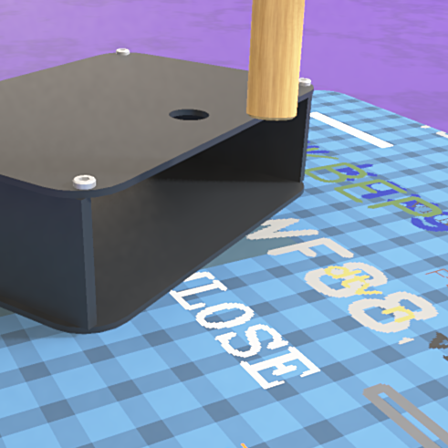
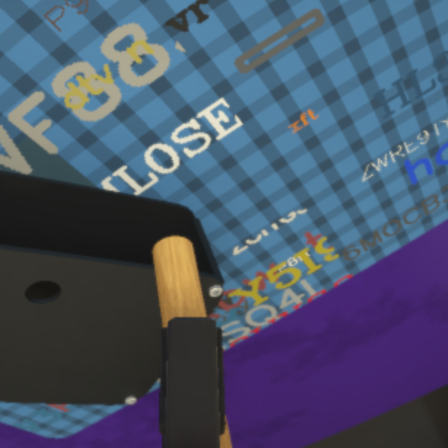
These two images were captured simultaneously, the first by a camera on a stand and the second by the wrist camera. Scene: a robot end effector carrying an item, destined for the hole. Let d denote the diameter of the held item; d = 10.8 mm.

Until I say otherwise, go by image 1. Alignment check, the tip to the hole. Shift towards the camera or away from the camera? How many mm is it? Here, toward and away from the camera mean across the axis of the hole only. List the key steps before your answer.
Image 1: tip at (270, 116), hole at (189, 114)
Image 2: tip at (172, 248), hole at (43, 292)
Let g be the gap along the axis, d the offset away from image 1's camera, and s the offset to the right in image 1
s ≈ 19.7 mm
In image 1 it looks 0.0 mm out along the axis: 0.96 g + 0.28 d - 0.01 s = 0.0
In image 2 it looks 35.2 mm across the axis (right is positive): -0.99 d - 0.13 s = 35.2
Solving: g = 11.3 mm, d = -38.1 mm
=> Away, 38.1 mm
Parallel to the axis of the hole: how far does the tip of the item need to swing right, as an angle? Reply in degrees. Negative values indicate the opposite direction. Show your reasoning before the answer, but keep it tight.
Tip at (270, 116)
20 mm back along its center line: (277, 19)
If it were straight, that would be at (277, 20)
The difference has a component of 0.2 px right
At about 4.88 px/mm, that's 0.2 / 4.88 = 0.0 mm
Its back end leans asin(0.0 / 20) = 0° that way
=> 0
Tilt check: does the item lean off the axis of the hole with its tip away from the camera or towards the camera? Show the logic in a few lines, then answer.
If it were straight, the item would be seen about 74° from end-on
It's seen about 81° from end-on
Its back end leans 81 - 74 = 7° away from the camera, so its tip points towards the camera
=> Towards
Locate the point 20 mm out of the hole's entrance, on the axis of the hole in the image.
(190, 38)
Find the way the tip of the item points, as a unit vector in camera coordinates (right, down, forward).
[-0.03, 0.94, 0.35]
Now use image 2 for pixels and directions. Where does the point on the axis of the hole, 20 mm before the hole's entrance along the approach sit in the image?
(51, 347)
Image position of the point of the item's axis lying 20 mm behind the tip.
(182, 309)
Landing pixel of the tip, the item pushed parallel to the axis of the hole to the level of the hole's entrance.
(162, 219)
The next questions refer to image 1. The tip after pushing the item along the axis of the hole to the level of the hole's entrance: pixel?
(267, 166)
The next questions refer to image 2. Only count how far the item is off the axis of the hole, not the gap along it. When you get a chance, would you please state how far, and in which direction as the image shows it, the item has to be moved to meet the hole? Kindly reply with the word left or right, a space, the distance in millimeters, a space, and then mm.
left 38.3 mm
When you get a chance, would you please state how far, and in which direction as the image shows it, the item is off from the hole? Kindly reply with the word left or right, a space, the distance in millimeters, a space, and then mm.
right 38.3 mm
